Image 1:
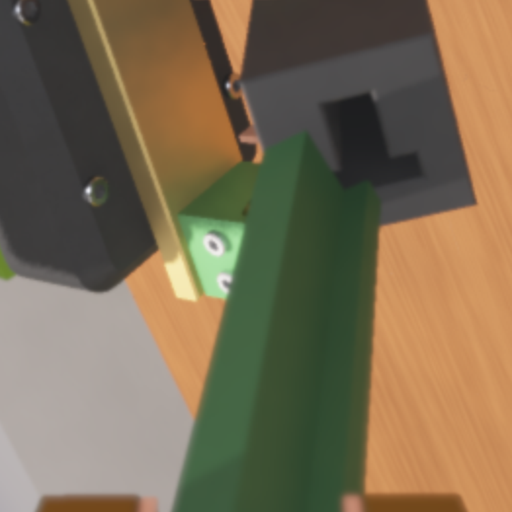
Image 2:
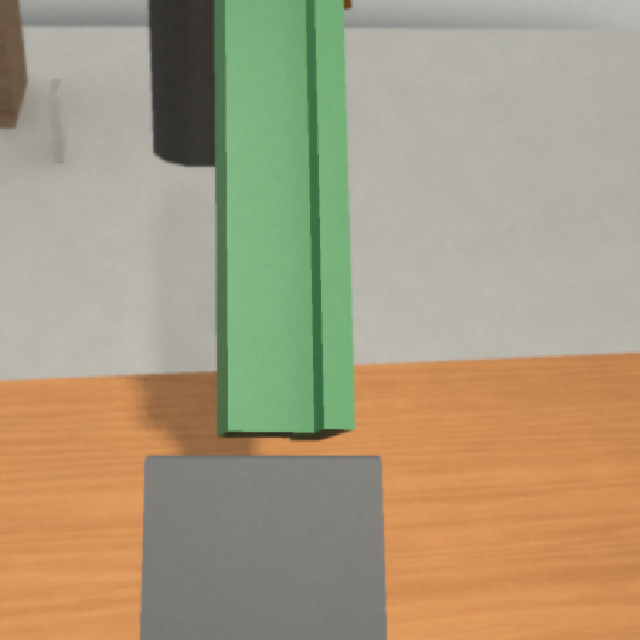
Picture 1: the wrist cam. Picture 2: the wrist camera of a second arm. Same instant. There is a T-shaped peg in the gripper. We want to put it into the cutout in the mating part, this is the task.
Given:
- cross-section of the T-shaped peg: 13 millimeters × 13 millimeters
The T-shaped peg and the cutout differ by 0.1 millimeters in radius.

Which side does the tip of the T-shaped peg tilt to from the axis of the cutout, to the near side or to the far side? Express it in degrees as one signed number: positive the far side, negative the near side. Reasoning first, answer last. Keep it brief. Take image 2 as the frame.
Tip at (279, 435)
30 mm back along its center line: (275, 176)
If it were straight, that would be at (278, 183)
The difference has a component of 8.2 px to the near side
At about 3.86 px/mm, that's 8.2 / 3.86 = 2.1 mm
Its rear end leans asin(2.1 / 30) = 4° that way, so its tip points to the far side
Answer: 4
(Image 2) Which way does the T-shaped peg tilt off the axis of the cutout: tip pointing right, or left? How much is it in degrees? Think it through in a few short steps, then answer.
Tip at (279, 435)
30 mm back along its center line: (275, 176)
If it were straight, that would be at (278, 183)
The difference has a component of 3.1 px left
At about 8.57 px/mm, that's 3.1 / 8.57 = 0.4 mm
Its rear end leans asin(0.4 / 30) = 1° that way, so its tip points right
Answer: right, 1°
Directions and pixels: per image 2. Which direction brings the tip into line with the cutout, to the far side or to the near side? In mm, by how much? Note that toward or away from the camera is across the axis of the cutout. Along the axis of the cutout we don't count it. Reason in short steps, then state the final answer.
Image 2: tip at (279, 435), cutout at (263, 470)
Image 1: tip at (310, 181), cutout at (360, 145)
Let g be the gap along the axis, d the offset away from image 2's camera, and s the offset to the right in image 2
s ≈ 1.9 mm
In image 2 it looks 3.9 mm out along the axis: 0.99 g - 0.13 d = 3.9
In image 1 it looks -6.5 mm across the axis (right is positive): 0.98 d + 0.19 s = -6.5
Solving: g = 3.0 mm, d = -7.0 mm
Answer: far side, 7.0 mm
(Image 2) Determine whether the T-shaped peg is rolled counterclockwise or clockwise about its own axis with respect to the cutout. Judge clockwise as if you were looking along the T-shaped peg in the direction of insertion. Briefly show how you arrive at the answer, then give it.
Across its tip, its midline runs from (222, 434) to (335, 435)
Matched to the cutout, that would run from (221, 435) to (338, 434)
So it's rolled about 14° counterclockwise
Answer: counterclockwise
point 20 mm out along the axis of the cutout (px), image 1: (365, 224)
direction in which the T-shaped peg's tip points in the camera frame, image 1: [0.14, -0.37, 0.92]
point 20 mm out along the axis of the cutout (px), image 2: (263, 307)
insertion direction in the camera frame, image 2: [0.00, 0.98, -0.21]
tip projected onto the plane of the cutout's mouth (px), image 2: (279, 461)
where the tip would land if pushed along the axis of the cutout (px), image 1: (311, 170)
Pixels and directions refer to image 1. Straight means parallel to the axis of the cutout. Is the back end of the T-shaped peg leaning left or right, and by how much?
Left, 4°
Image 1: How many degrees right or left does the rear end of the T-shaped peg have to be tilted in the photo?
4° right.
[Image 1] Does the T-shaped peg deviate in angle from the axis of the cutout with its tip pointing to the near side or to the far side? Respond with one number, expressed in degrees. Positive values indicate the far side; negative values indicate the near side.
0
